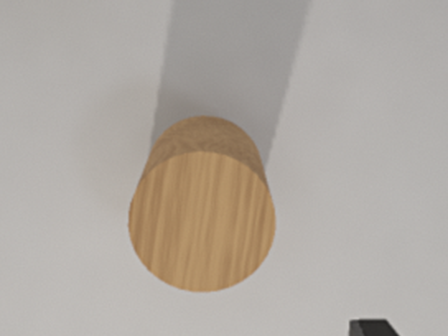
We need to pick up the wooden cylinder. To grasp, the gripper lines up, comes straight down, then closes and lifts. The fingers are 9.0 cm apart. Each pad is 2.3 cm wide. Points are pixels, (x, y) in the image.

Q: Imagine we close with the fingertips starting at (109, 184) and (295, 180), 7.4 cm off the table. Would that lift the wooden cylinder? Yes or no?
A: Yes
